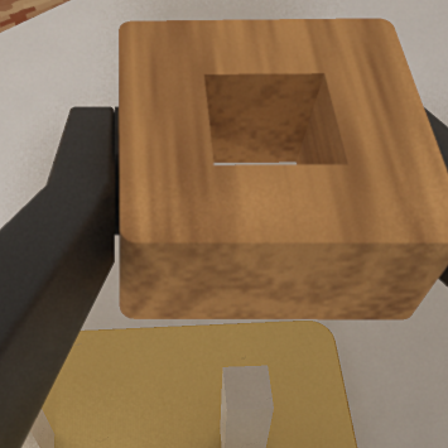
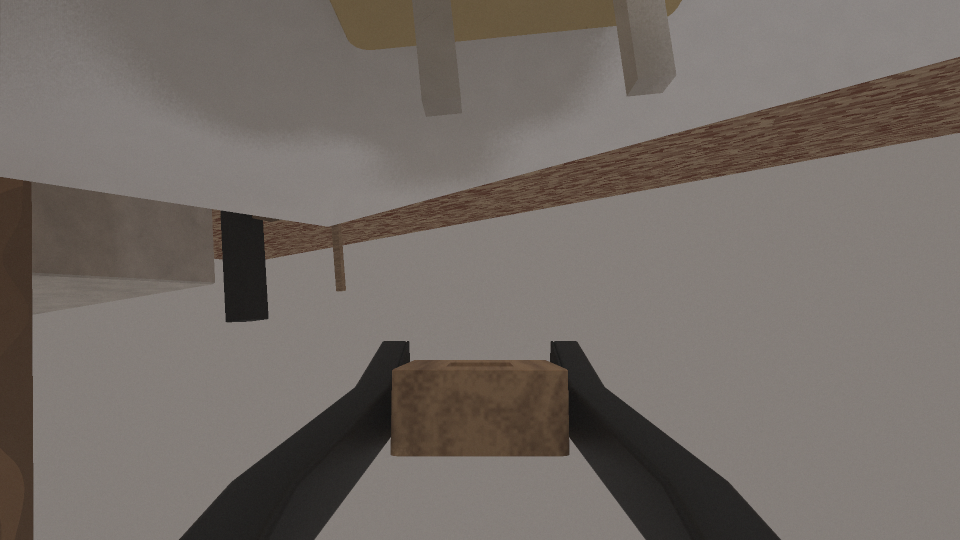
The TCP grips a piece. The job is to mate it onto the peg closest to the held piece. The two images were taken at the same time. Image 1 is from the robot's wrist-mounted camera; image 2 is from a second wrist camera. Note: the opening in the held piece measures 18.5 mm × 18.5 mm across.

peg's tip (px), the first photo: (247, 387)
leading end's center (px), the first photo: (249, 203)
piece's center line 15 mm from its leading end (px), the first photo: (265, 144)
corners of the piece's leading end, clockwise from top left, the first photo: (118, 110), (355, 109), (416, 320), (119, 319)
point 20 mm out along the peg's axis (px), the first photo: (251, 353)
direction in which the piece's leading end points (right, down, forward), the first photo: [0.03, 0.59, 0.81]
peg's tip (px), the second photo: (442, 107)
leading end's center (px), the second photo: (479, 364)
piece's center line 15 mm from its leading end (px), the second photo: (479, 416)
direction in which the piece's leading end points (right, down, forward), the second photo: [0.00, -0.99, 0.12]
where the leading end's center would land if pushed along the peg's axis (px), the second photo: (453, 104)
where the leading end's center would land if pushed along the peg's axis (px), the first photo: (235, 390)
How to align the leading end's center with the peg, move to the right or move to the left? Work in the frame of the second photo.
left
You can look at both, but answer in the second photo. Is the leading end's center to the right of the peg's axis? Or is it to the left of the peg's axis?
right
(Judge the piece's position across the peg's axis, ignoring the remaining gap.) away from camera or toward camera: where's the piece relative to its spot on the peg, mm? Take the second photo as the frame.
toward camera, 1.0 mm
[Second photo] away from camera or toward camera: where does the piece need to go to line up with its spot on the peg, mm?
away from camera, 1.0 mm
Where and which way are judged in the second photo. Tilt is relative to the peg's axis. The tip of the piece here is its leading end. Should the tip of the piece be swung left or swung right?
It should be swung left.
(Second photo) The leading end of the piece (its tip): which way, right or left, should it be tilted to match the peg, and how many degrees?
Left, 6°
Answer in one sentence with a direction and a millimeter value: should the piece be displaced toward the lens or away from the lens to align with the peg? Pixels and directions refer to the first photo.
It should be displaced 1.6 mm away from the lens.
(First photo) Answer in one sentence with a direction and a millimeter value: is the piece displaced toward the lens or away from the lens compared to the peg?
It is displaced 1.6 mm toward the lens.
